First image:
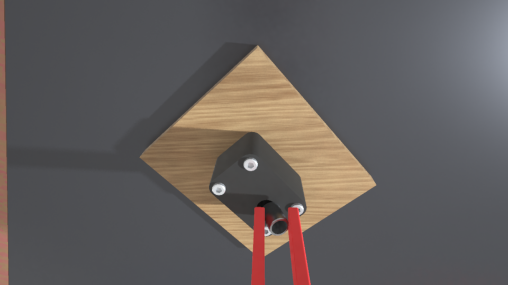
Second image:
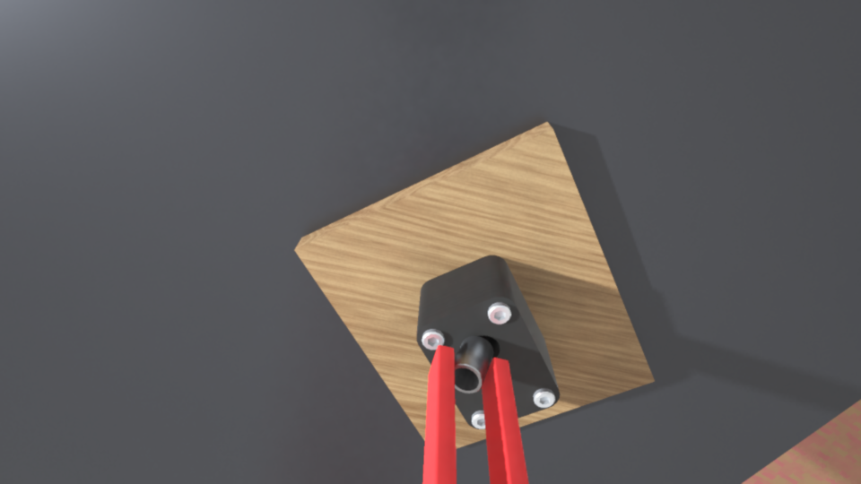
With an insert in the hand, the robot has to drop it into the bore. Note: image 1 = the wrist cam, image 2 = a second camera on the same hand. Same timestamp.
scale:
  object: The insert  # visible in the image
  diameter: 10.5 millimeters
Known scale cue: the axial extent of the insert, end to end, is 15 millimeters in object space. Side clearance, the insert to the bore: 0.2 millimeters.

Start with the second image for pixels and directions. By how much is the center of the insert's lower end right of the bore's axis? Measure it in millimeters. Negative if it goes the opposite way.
-2
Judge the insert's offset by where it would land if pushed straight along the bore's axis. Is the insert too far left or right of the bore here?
left
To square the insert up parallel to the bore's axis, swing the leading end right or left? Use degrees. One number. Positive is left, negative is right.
16
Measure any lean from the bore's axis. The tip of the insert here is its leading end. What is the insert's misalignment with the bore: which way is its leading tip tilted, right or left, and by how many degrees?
Right, 16 degrees
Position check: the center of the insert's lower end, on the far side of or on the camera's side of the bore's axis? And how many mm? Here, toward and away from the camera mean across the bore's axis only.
Camera's side, 1 mm
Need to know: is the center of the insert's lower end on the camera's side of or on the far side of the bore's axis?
Camera's side
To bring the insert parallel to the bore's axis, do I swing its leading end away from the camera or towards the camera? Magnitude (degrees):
Towards, 3 deg
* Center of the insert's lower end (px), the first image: [270, 210]
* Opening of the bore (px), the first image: [266, 208]
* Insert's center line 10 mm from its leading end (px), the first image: [276, 221]
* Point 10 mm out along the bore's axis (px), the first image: [266, 220]
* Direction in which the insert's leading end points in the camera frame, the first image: [-0.25, -0.37, 0.89]
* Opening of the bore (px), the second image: [482, 349]
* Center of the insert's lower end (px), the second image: [477, 350]
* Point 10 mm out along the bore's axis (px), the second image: [485, 370]
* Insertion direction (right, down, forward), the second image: [0.03, -0.43, 0.90]
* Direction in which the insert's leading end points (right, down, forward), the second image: [0.31, -0.39, 0.86]
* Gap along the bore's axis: 2 mm
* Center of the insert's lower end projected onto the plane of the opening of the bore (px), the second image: [476, 346]
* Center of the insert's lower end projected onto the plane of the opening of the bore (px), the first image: [270, 208]
